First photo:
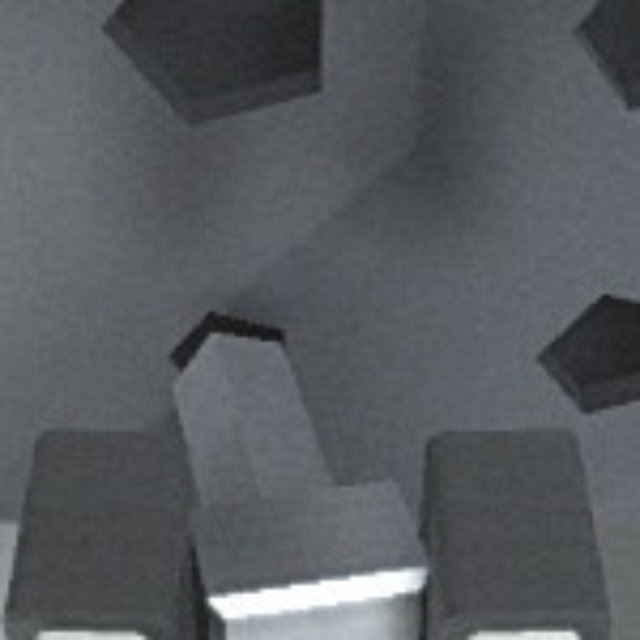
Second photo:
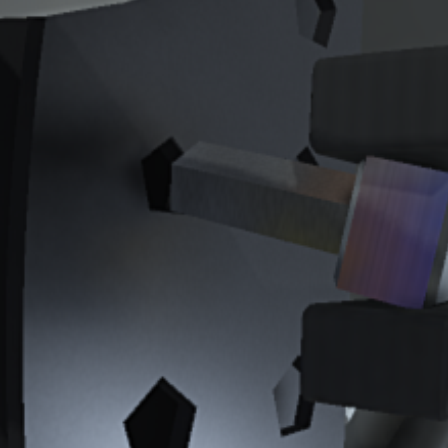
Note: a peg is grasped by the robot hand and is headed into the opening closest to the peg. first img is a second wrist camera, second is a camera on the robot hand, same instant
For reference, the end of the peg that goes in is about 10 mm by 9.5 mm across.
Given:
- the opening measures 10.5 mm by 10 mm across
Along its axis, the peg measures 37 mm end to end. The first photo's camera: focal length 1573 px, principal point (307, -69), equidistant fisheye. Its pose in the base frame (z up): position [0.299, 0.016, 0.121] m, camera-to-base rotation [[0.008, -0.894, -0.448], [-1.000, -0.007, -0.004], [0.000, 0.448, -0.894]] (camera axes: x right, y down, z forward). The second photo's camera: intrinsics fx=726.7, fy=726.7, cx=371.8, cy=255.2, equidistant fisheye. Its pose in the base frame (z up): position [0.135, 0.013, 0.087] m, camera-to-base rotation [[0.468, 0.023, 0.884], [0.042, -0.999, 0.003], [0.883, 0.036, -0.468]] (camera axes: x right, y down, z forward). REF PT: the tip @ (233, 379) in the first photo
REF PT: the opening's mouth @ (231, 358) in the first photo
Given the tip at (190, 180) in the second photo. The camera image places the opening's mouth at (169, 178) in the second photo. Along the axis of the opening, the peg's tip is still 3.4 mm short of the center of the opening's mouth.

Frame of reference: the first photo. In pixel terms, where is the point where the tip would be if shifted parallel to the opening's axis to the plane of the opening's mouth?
(234, 353)
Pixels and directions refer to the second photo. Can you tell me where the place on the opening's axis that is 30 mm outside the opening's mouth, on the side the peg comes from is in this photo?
(366, 171)
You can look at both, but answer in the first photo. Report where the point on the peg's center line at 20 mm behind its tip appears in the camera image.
(277, 521)
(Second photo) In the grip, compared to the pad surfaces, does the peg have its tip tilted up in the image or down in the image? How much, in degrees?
Up, 12°
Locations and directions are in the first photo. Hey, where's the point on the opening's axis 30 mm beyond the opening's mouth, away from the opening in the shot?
(216, 626)
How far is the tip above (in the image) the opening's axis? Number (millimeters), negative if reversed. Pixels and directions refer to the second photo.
0
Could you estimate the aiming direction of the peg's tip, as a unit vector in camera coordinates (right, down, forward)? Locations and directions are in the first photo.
[-0.20, -0.29, 0.93]
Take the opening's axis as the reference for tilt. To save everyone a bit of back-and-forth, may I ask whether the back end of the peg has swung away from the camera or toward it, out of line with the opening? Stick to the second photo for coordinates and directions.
Away
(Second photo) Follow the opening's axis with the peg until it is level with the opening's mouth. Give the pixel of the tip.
(172, 180)
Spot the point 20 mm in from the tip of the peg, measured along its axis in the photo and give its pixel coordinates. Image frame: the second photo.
(326, 212)
